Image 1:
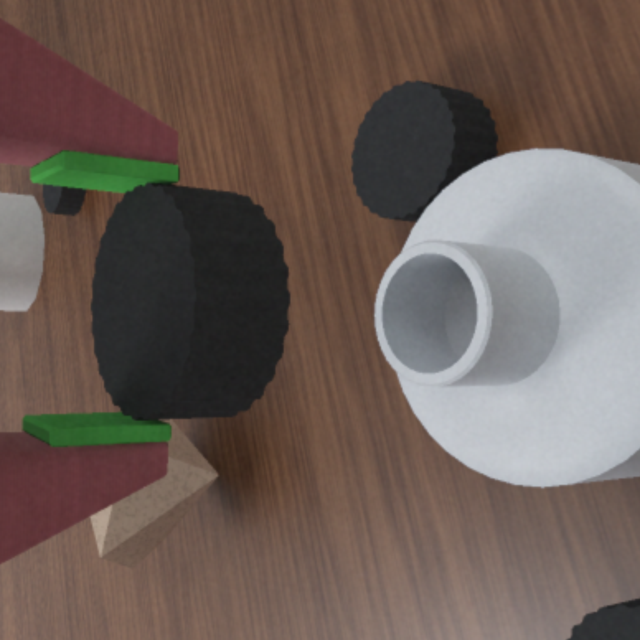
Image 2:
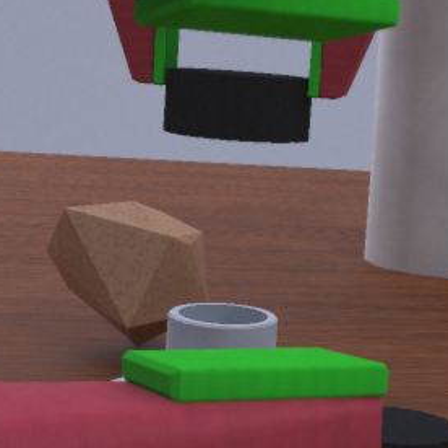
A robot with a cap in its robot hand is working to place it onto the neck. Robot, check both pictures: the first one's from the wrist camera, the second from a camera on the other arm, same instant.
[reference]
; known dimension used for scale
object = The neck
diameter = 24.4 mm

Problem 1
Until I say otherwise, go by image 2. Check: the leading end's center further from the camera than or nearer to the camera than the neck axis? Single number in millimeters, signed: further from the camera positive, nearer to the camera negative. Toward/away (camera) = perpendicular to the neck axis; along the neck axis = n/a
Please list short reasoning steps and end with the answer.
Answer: Image 2: leading end at [236, 135], neck at [223, 314]
Image 1: leading end at [220, 304], neck at [426, 313]
Let g be the gap along the axis, d the offset away from image 2's camera, and s the offset to the right in image 2
s ≈ 0.1 mm
In image 2 it looks 39.0 mm out along the axis: 0.98 g + 0.21 d = 39.0
In image 1 it looks 27.3 mm out along the axis: 0.68 g + 0.72 d + 0.16 s = 27.3
Solving: g = 39.7 mm, d = 0.4 mm
So: 0.4
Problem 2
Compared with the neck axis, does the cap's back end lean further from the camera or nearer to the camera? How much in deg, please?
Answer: 0 degrees
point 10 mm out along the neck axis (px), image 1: [380, 311]
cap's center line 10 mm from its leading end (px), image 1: [158, 302]
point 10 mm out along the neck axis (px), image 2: [226, 269]
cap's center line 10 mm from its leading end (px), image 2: [239, 89]
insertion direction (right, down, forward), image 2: [-0.08, 0.99, 0.13]
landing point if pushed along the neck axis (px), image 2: [224, 313]
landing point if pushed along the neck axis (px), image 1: [423, 313]
